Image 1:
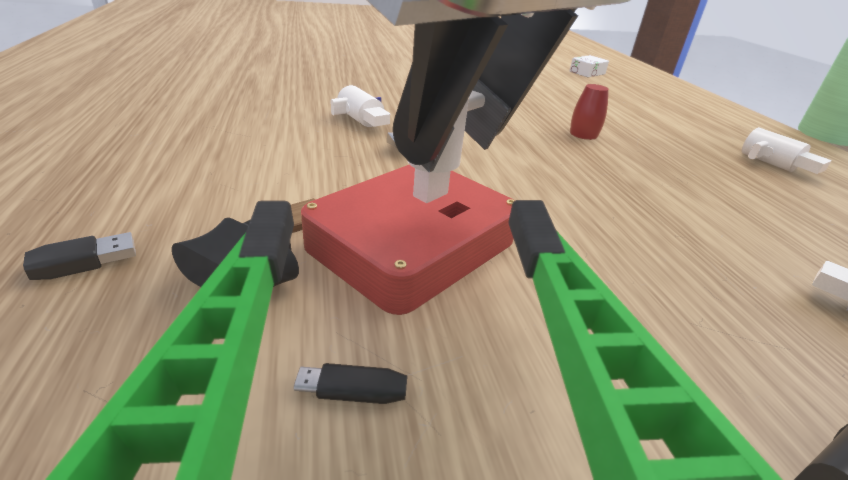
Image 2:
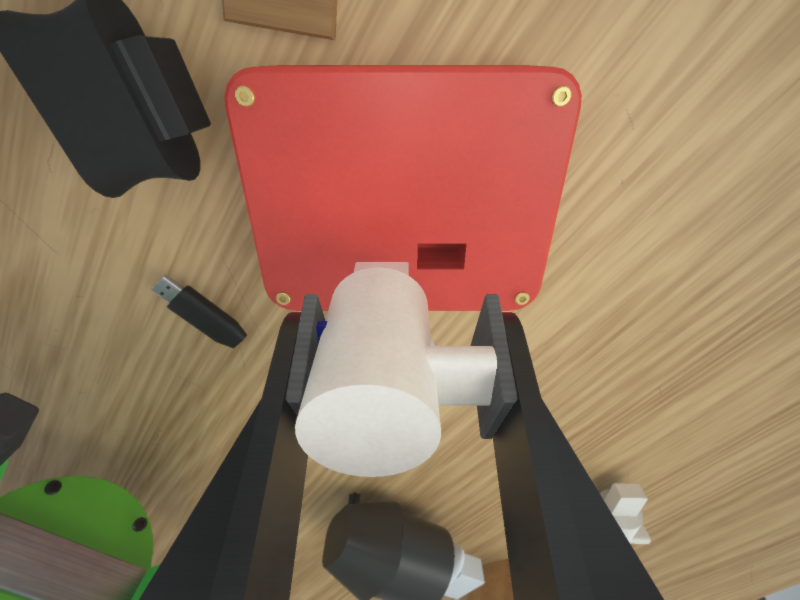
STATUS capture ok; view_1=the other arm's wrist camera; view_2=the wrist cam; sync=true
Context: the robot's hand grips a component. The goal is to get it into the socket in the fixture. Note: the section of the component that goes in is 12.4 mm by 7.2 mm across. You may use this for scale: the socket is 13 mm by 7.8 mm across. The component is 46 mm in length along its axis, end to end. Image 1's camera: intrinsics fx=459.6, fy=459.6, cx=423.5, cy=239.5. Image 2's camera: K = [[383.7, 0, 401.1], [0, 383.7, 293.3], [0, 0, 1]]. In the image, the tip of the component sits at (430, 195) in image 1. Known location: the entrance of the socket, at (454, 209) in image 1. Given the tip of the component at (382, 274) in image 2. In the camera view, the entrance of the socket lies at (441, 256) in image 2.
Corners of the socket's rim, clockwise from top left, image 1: (437, 210), (457, 201), (470, 208), (451, 218)
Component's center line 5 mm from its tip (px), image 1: (431, 183)
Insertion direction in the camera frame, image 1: [-0.08, 0.82, 0.56]
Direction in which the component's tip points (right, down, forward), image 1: [-0.08, 0.82, 0.56]
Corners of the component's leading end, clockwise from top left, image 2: (357, 262), (406, 262), (406, 286), (359, 286)
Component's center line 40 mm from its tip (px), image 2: (371, 400)
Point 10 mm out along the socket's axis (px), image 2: (444, 274)
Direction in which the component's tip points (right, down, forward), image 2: [0.00, -0.52, 0.85]
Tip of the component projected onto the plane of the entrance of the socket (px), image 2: (384, 253)
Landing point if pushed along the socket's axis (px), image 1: (428, 220)

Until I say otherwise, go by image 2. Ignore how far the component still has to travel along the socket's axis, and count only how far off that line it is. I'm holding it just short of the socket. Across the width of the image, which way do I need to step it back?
To the right.

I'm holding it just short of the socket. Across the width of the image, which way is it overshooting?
To the left.

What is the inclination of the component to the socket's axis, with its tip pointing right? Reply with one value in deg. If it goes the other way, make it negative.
0

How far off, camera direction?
2.1 mm too close to the camera.

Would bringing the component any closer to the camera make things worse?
Yes

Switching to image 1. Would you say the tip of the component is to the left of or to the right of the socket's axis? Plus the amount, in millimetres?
Left, 10.3 mm

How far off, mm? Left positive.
10.3 mm
